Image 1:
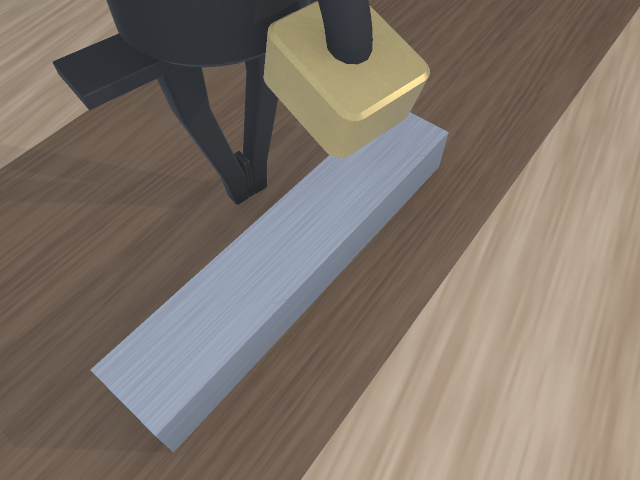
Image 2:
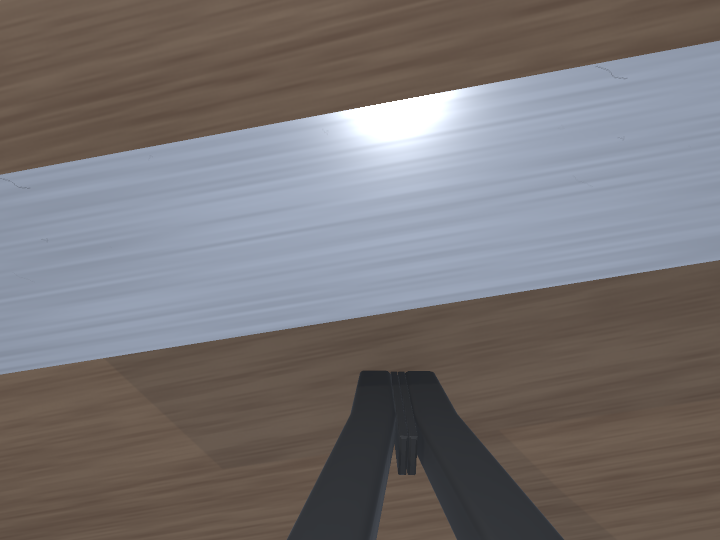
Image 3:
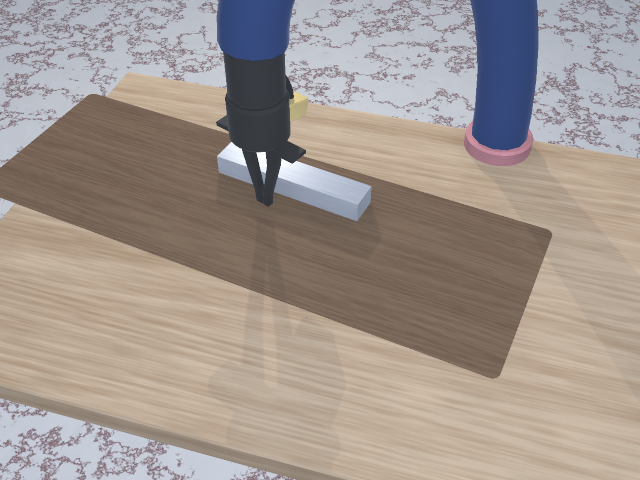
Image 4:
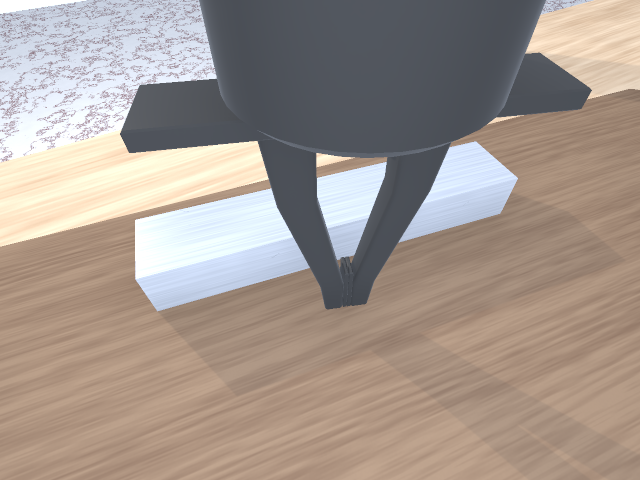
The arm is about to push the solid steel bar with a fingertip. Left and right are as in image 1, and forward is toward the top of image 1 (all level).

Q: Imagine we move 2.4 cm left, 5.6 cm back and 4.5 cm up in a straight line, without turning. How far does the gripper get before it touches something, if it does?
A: All the way
